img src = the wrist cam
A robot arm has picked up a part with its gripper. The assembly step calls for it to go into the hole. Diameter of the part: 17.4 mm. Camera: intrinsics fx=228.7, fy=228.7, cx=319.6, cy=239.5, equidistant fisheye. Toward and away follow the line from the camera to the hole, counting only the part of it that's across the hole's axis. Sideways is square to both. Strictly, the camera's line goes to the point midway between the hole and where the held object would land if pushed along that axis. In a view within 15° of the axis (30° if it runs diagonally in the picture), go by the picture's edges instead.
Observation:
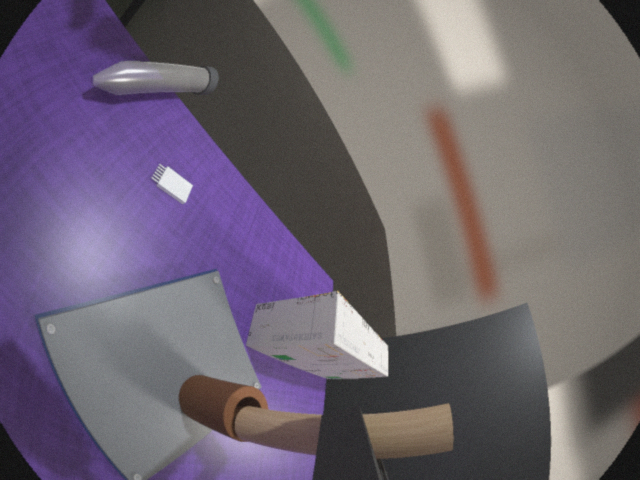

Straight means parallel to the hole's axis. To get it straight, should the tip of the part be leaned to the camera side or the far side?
Lean it 3° to the far side.
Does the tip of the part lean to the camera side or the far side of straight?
It leans to the camera side, by 3°.
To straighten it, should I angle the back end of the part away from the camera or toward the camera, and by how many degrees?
Toward the camera, 3 degrees
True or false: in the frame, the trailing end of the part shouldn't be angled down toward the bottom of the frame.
False
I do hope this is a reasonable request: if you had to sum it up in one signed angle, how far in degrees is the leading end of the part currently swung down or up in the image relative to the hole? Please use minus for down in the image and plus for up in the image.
-3°
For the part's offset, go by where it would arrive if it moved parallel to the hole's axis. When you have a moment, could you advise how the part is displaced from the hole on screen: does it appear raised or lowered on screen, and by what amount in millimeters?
Lowered, 4 mm
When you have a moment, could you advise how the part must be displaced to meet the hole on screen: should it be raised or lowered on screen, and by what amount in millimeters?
Raised, 4 mm
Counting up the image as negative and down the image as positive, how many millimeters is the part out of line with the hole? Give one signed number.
+4 mm
